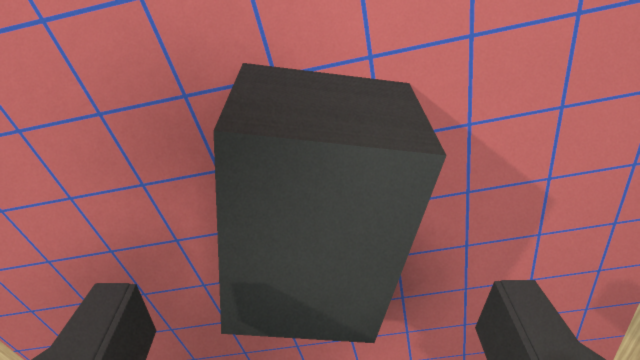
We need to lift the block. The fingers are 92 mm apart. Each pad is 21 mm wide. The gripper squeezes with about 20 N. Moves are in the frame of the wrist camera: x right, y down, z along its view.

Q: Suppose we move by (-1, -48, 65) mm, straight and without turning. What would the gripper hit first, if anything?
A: The table

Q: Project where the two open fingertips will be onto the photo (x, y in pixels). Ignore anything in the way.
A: (211, 150) and (419, 150)
